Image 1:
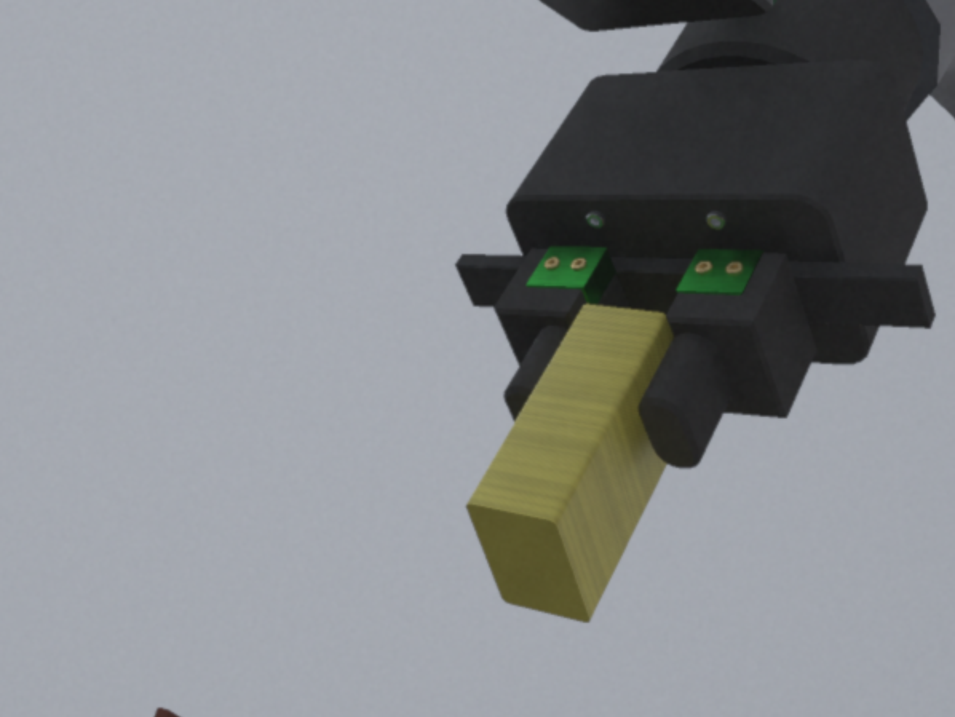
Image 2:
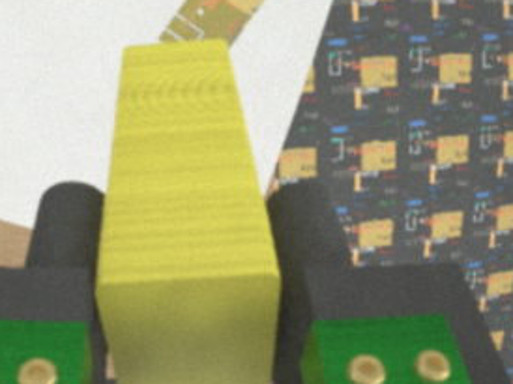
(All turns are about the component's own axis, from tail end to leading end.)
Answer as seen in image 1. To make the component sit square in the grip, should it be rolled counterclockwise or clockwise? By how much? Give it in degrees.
5 degrees counterclockwise
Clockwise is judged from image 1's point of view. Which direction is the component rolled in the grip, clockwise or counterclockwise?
clockwise
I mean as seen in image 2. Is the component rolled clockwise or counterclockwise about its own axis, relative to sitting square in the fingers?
counterclockwise
